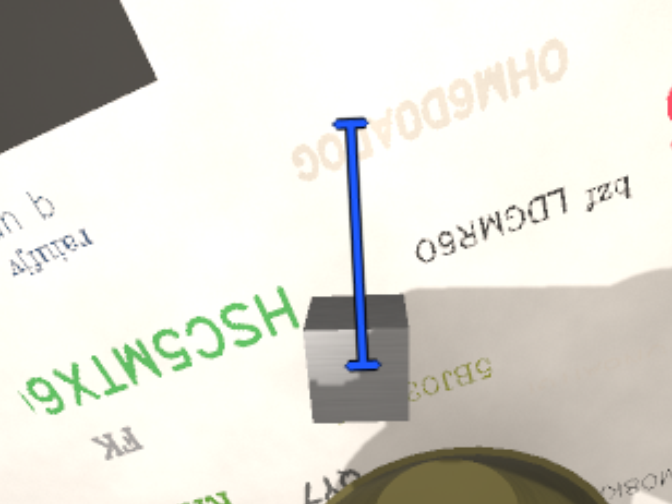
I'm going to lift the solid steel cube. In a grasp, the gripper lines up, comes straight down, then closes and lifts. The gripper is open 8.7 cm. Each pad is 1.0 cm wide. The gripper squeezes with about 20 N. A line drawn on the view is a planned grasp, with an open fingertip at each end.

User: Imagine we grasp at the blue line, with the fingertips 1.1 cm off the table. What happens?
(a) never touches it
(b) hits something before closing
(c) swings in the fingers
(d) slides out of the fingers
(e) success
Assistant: b
